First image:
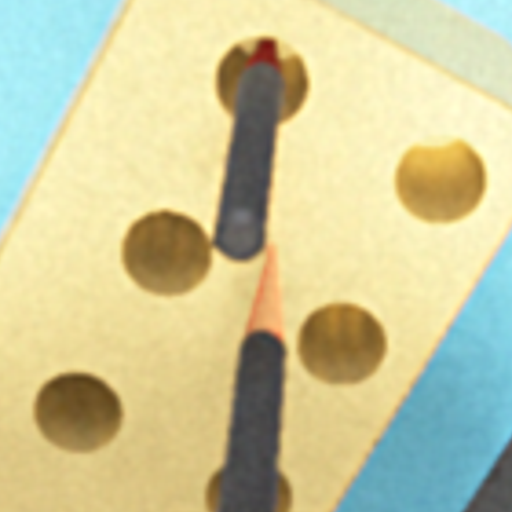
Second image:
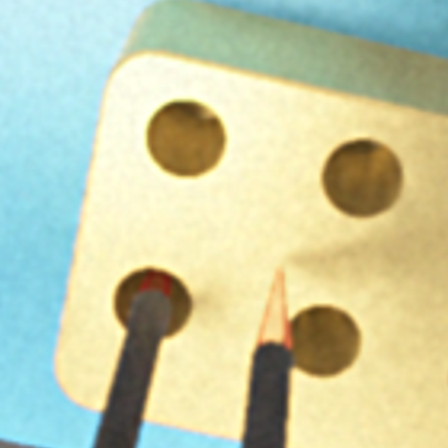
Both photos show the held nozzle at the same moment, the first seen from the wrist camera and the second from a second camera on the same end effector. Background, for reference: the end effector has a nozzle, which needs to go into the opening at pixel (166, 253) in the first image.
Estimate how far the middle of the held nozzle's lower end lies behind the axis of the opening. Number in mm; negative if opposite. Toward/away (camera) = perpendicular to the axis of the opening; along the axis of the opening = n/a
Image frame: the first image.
-4.7

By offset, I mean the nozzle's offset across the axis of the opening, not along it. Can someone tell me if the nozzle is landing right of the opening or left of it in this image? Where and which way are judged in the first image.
It's landing right of it.
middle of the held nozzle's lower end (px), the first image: (273,246)
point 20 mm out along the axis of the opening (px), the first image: (153,310)
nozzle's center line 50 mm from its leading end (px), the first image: (257,407)
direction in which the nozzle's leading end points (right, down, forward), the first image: [0.00, -0.42, 0.91]
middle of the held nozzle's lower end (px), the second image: (280,268)
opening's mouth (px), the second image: (322,341)
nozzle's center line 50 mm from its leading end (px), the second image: (267,407)
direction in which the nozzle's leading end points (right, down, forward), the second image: [0.00, -0.42, 0.91]
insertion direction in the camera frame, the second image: [0.00, -0.42, 0.91]
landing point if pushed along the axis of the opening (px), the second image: (280,260)
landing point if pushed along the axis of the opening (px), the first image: (274,237)

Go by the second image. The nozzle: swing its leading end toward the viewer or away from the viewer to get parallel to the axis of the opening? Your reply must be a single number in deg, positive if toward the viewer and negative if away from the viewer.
0.0

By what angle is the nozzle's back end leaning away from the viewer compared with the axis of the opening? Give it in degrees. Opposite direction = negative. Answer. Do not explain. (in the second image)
0.0

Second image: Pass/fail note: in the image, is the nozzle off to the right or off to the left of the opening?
Off to the left

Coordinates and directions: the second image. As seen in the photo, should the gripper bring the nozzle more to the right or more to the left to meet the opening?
It should bring it more to the right.
